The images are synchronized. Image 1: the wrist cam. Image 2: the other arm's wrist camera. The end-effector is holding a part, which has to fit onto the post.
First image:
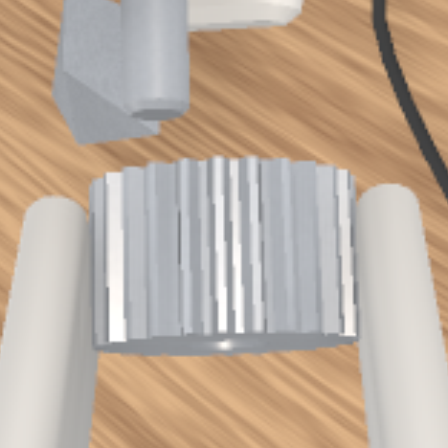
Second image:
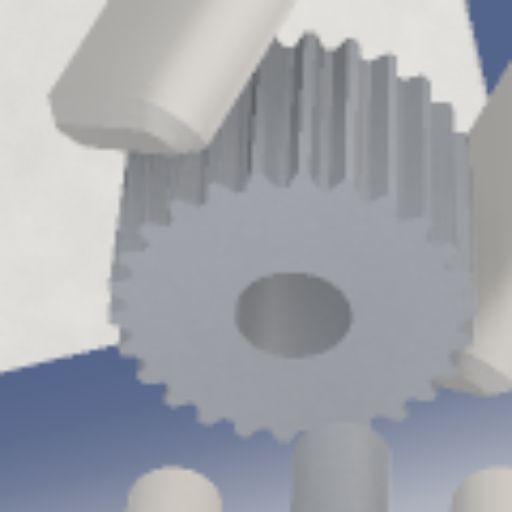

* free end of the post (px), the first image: (156, 114)
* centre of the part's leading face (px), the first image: (222, 184)
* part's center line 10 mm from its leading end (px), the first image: (225, 286)
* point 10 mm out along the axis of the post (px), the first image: (158, 213)
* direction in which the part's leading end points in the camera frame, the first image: [-0.04, -0.98, 0.22]
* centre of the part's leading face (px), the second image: (292, 315)
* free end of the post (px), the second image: (342, 446)
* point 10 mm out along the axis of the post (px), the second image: (344, 346)
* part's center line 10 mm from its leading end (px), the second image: (297, 222)
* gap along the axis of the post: 7.5 mm
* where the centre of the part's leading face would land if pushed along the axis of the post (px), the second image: (289, 392)
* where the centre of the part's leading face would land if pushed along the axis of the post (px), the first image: (219, 109)

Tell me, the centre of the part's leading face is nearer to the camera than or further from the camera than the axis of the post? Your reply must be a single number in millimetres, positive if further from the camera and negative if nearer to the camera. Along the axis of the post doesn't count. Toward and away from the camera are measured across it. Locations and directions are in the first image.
-1.5

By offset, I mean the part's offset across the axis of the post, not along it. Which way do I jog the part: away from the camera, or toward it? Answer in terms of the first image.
away

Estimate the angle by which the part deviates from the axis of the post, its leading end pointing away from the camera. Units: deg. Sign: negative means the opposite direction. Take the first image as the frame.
0

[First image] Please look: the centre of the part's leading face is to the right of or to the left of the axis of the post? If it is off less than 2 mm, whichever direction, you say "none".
right

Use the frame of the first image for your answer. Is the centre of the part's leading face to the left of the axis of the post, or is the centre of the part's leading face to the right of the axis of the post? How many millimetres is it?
right, 6.3 mm
